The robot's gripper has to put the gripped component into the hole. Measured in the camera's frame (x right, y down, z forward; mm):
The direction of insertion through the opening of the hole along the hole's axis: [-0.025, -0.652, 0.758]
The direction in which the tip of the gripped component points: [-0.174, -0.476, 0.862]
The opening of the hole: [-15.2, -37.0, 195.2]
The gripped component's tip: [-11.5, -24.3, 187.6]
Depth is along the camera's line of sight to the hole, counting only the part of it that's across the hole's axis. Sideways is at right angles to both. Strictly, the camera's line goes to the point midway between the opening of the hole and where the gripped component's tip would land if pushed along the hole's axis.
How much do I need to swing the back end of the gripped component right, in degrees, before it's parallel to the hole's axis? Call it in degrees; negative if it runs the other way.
-8

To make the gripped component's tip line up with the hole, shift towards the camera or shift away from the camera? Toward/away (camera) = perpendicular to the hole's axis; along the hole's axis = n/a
Towards

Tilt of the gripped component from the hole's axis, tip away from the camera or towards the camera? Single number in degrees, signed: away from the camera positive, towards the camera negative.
12

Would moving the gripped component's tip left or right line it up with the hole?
Left
